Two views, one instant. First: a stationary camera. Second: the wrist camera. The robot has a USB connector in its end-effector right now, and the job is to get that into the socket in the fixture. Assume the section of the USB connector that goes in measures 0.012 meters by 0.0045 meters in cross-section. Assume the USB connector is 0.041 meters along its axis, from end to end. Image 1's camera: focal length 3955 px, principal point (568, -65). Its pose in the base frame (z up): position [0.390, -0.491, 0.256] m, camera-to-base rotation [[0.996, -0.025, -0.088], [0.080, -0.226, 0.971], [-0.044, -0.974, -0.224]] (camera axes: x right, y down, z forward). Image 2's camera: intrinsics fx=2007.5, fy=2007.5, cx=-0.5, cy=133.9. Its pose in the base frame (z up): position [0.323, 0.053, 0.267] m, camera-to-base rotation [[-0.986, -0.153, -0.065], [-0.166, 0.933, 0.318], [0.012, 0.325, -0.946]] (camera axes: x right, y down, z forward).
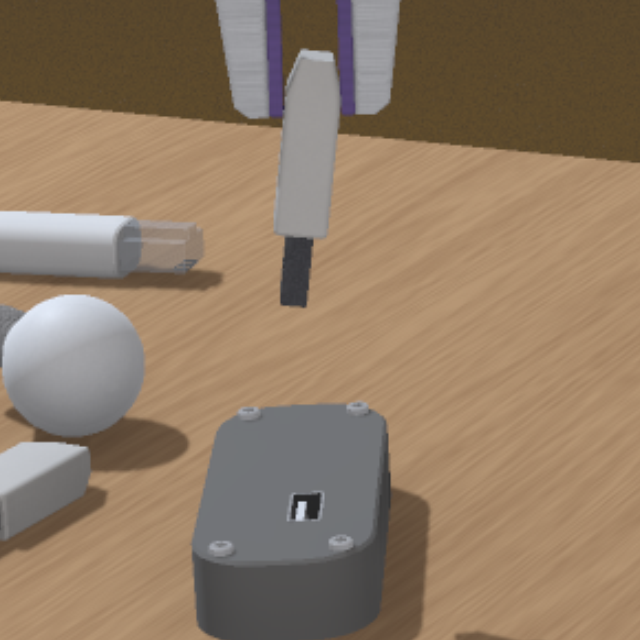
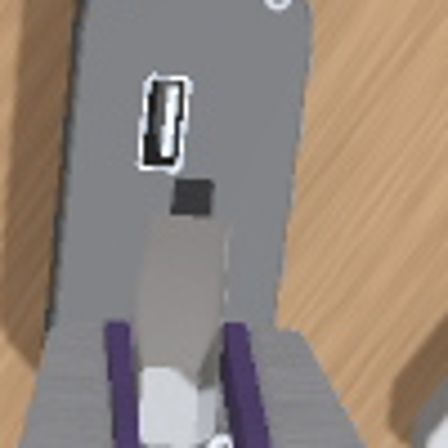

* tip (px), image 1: (293, 298)
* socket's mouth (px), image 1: (305, 506)
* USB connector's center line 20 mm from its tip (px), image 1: (304, 181)
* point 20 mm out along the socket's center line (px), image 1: (298, 395)
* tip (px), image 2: (192, 225)
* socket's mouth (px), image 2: (163, 123)
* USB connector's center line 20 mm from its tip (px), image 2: (181, 305)
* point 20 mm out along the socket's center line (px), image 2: (178, 175)
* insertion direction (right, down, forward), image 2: [-0.01, -0.32, 0.95]
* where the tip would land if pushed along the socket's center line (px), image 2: (163, 122)
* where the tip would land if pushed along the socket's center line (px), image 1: (306, 506)
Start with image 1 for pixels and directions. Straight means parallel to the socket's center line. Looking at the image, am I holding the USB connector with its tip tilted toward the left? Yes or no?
Yes
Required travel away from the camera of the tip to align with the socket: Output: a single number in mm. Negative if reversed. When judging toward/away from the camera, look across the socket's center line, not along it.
0
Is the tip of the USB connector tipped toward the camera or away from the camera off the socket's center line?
toward
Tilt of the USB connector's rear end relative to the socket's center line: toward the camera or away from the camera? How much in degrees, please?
3.7° away
